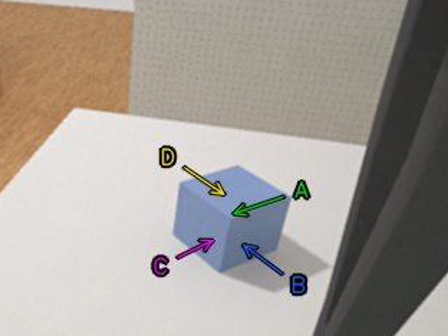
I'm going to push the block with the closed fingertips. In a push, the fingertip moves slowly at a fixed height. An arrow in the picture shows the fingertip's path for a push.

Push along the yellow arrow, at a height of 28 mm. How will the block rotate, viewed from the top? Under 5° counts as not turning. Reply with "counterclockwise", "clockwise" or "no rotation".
clockwise
